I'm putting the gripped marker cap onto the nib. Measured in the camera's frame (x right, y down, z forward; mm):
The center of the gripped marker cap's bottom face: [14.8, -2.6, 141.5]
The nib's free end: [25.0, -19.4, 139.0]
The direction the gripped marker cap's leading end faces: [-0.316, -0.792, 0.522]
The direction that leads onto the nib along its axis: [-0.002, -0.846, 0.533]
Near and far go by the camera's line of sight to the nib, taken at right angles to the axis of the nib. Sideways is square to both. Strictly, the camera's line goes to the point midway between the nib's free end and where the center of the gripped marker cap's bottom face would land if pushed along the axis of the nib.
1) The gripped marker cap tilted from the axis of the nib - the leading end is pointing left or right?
left
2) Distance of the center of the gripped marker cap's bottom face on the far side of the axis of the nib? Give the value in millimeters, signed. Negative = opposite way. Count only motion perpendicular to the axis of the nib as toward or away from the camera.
9.2
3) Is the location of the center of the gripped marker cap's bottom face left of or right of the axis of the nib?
left
